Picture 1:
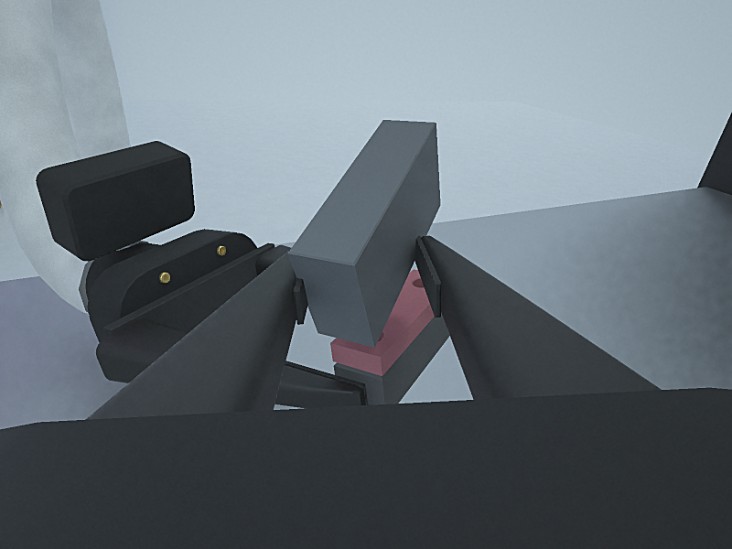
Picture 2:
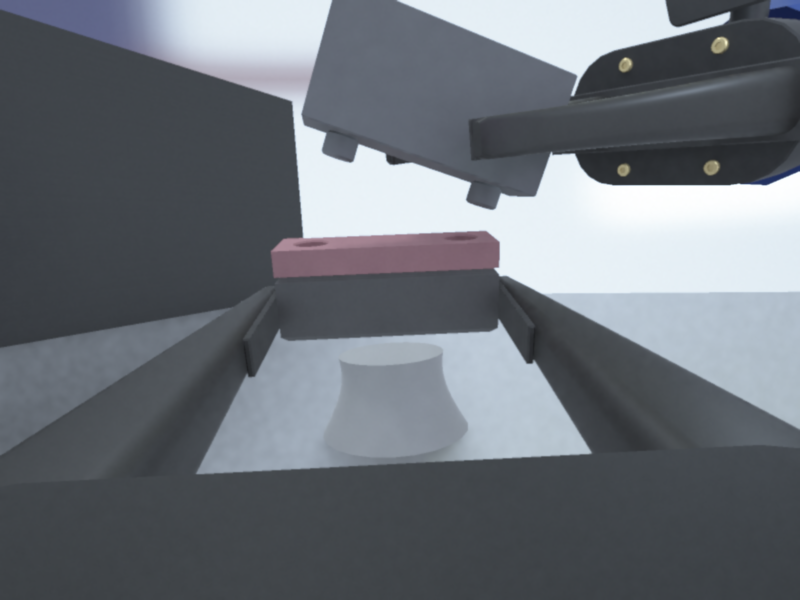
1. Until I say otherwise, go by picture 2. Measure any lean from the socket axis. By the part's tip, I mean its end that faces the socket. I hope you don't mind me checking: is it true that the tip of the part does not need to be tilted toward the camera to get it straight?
Yes

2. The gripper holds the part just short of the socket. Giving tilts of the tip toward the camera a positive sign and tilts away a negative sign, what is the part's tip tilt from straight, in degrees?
+8°

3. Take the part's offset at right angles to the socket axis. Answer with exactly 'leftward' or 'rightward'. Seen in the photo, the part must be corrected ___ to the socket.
leftward

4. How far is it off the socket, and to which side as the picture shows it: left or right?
7.4 mm to the right

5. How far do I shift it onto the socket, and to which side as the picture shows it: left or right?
7.4 mm to the left

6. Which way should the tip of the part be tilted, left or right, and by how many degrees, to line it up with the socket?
Right, 20 degrees

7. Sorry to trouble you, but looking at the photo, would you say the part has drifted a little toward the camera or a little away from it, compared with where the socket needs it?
away
